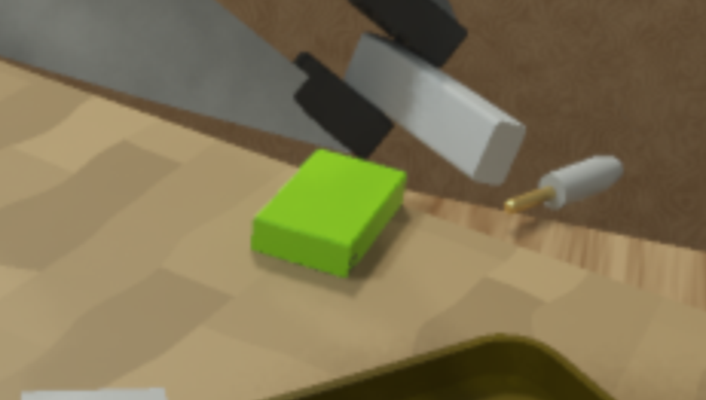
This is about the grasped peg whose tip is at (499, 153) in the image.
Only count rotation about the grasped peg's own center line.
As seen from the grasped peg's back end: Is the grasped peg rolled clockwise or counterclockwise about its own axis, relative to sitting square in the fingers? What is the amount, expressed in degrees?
clockwise, 21 degrees
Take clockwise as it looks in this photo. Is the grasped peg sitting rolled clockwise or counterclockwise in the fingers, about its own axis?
counterclockwise
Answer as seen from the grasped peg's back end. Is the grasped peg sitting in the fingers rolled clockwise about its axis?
yes
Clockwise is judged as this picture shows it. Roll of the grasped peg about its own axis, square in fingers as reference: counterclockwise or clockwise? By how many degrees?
counterclockwise, 21 degrees
